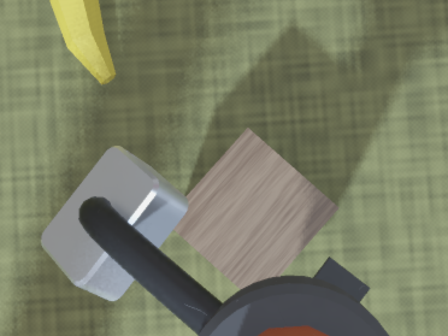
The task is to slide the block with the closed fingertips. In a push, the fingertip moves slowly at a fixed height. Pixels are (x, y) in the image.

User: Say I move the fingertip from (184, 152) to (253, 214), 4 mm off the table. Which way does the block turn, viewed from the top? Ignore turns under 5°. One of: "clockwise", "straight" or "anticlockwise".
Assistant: straight
